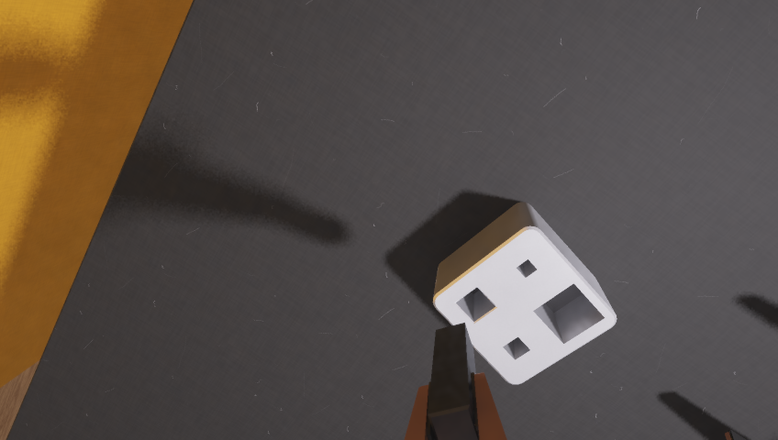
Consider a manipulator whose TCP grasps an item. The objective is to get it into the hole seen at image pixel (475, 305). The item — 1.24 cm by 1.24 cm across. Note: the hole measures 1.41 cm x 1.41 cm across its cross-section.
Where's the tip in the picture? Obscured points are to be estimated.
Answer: (454, 339)

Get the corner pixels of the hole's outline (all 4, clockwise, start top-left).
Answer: (455, 303), (477, 287), (495, 307), (473, 322)

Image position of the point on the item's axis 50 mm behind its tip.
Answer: (454, 403)

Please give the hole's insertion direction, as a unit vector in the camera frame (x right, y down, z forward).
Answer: [0.16, -0.32, 0.93]

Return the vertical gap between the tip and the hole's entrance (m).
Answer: 0.0458 m

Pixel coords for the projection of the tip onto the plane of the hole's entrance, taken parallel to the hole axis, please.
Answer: (457, 288)

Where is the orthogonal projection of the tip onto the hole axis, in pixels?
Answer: (476, 359)

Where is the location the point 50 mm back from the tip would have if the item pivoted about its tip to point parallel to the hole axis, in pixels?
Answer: (449, 427)

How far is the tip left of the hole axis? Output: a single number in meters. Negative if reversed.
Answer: 0.0090

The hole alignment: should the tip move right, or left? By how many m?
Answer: right, 0.0090 m

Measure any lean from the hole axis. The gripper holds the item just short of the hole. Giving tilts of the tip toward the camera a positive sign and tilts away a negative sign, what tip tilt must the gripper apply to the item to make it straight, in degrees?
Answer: +10°

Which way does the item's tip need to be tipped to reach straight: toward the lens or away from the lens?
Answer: Toward the lens, by 10°.

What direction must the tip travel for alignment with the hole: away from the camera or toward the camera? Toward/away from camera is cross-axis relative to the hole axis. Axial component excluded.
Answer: away

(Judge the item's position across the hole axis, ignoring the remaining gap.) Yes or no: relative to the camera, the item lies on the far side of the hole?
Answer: No

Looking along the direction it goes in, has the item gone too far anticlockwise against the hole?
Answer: No

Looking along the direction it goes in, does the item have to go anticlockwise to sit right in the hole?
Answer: Yes

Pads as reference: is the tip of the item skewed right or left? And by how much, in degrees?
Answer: left, 2°

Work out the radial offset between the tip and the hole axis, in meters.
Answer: 0.0128 m
